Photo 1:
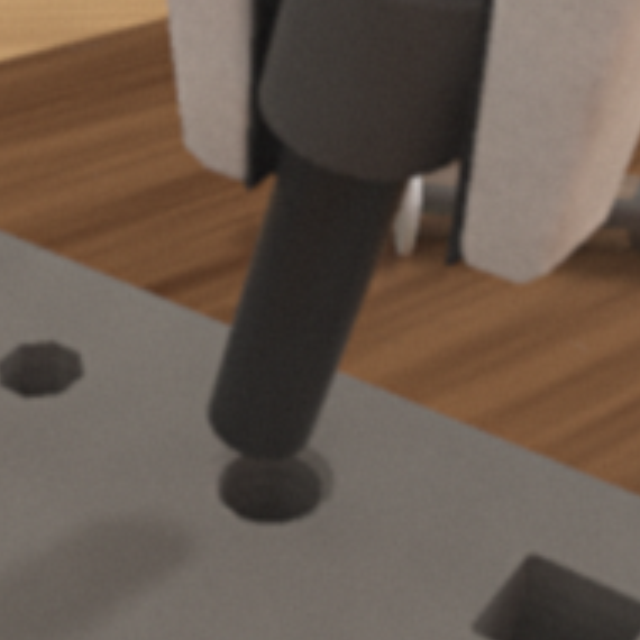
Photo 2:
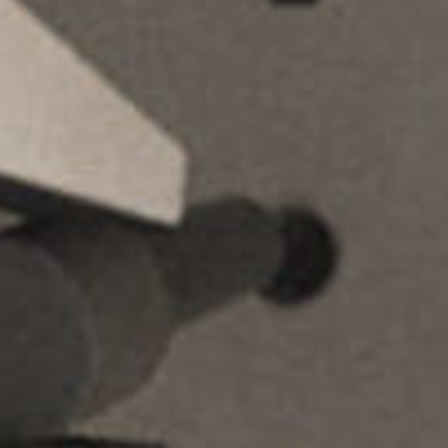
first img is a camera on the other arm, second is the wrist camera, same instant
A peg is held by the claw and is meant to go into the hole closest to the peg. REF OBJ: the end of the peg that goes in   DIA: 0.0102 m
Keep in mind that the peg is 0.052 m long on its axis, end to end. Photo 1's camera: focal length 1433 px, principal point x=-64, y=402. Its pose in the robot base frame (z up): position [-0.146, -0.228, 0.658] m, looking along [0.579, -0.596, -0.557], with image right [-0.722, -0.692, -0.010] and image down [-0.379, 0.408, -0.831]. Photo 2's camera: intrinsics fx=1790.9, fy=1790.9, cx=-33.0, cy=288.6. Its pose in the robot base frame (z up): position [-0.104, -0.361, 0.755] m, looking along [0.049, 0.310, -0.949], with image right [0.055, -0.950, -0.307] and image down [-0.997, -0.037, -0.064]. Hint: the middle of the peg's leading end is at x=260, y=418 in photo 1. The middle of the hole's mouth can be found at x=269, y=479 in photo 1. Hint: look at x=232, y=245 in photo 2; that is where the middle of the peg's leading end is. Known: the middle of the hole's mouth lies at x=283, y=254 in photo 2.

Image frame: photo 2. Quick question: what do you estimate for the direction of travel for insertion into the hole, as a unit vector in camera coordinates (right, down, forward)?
[0.46, 0.07, 0.88]
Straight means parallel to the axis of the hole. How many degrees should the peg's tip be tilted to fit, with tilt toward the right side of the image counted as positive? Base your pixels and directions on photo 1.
11°
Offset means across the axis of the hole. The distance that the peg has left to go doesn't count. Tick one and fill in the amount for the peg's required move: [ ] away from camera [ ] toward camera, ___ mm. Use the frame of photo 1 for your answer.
Away from camera, 1.7 mm
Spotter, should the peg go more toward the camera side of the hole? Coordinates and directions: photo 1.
No
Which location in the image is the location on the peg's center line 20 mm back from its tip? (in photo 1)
x=310, y=269
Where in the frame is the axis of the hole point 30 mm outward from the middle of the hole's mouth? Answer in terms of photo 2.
x=177, y=224
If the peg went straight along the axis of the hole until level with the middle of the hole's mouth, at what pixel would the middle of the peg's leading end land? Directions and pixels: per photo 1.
x=258, y=490
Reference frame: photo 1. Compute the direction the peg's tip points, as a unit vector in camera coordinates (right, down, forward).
[-0.04, 0.64, 0.76]
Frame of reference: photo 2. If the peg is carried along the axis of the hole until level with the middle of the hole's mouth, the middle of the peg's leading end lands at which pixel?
x=264, y=254
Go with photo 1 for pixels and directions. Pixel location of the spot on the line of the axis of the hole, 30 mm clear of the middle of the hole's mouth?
x=277, y=233
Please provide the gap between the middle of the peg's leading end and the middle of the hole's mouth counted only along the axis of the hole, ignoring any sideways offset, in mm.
9.8
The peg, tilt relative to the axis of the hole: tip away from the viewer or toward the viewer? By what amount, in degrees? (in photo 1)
7° away
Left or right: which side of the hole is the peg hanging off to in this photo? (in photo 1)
left
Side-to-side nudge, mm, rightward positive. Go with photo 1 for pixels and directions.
1.1 mm
